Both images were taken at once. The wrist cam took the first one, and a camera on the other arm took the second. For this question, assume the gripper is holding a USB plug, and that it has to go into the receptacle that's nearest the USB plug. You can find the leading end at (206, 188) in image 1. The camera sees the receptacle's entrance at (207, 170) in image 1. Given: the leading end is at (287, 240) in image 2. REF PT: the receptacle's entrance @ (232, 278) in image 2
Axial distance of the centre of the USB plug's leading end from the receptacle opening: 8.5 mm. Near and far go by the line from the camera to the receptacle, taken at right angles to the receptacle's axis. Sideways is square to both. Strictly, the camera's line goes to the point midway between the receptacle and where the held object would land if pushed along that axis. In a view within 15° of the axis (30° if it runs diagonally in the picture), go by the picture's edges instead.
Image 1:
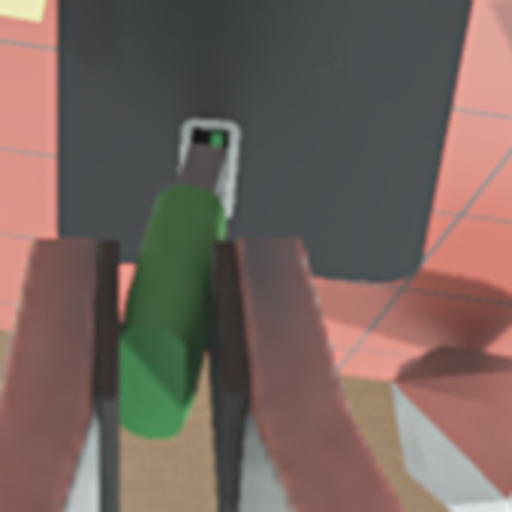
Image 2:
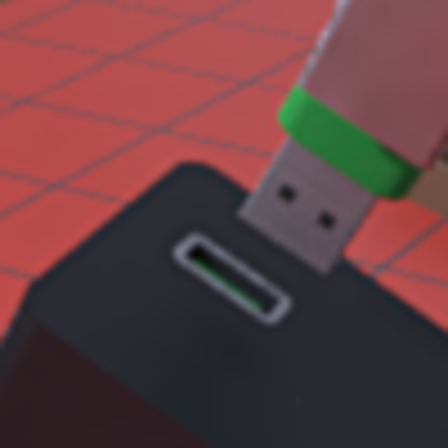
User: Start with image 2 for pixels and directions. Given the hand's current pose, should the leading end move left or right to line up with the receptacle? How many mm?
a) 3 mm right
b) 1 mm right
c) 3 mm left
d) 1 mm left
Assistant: c
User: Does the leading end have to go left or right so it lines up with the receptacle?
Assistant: left
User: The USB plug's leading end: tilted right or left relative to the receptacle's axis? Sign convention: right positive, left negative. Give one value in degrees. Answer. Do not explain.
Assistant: -1.0
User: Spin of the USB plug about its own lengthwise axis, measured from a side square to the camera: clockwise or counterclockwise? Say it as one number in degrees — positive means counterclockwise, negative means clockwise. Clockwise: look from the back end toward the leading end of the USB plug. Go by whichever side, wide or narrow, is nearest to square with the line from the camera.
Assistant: -4.7
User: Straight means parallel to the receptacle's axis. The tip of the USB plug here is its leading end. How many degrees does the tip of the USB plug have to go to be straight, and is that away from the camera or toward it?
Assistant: 6.7°, away from the camera
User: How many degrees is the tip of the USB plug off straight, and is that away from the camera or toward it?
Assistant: 6.7°, toward the camera
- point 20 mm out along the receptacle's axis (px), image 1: (201, 269)
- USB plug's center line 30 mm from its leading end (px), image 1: (160, 349)
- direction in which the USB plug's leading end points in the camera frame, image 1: [0.20, -0.61, 0.77]
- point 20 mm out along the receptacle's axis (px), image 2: (310, 148)
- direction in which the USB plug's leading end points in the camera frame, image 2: [-0.46, 0.72, 0.51]
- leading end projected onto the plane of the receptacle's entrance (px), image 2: (254, 294)
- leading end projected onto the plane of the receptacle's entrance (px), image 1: (209, 148)
